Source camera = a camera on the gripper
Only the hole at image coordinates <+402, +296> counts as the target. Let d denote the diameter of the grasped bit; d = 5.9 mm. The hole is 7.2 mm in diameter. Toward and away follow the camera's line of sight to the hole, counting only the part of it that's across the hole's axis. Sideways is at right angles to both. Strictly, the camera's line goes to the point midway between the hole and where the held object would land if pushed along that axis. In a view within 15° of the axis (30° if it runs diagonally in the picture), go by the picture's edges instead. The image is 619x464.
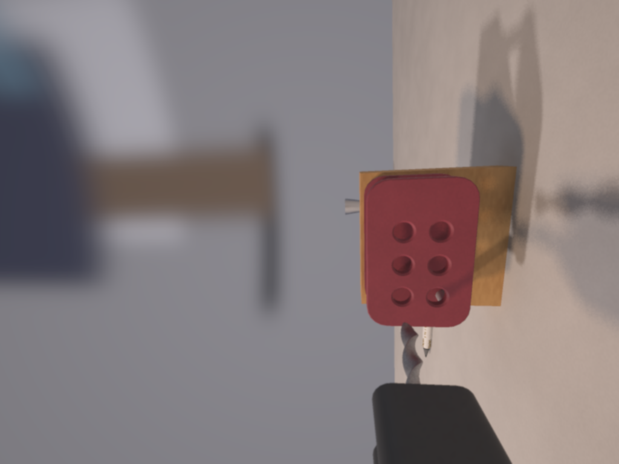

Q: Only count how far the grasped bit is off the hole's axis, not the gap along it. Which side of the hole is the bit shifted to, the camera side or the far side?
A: The far side, 6.8 mm.
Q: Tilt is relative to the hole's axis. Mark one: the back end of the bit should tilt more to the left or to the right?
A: right
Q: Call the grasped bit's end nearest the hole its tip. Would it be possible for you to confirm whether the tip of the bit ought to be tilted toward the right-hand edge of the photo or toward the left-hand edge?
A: It ought to be tilted toward the left-hand edge.
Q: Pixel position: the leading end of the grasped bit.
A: (408, 328)
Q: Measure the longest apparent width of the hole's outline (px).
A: 19
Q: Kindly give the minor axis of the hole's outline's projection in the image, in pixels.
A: 17
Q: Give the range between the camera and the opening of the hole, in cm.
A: 12.4 cm
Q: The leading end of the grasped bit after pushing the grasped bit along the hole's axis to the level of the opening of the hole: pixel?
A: (403, 313)
